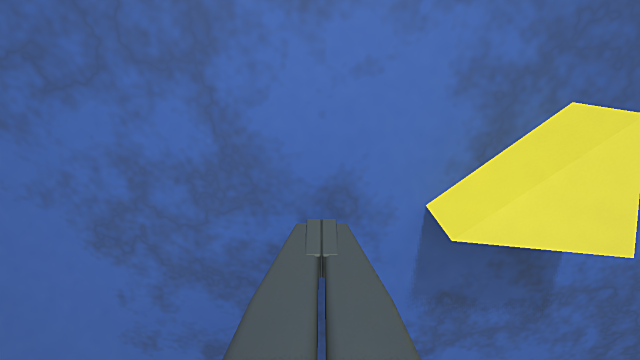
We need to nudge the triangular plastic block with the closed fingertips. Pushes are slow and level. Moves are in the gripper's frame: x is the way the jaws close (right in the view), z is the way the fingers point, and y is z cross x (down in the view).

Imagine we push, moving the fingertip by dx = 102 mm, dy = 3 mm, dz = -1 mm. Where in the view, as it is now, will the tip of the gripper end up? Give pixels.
(601, 238)

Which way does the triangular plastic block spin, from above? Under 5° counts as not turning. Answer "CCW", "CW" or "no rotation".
no rotation

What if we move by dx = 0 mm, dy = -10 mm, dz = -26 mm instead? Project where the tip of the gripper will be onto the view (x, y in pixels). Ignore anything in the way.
(321, 275)
